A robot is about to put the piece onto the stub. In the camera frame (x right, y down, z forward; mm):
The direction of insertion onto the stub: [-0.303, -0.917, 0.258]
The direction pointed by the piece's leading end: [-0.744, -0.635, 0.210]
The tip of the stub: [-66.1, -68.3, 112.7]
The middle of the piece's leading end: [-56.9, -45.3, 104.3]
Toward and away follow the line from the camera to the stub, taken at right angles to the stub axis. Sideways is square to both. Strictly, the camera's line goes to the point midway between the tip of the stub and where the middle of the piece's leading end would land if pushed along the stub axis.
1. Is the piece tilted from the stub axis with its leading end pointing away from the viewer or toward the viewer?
away
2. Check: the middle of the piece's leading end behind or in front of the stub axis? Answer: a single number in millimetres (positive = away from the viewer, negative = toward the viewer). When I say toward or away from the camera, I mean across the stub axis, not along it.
-2.2
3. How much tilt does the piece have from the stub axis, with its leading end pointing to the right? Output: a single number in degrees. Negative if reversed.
-28
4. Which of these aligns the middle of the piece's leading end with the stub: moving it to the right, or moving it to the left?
left
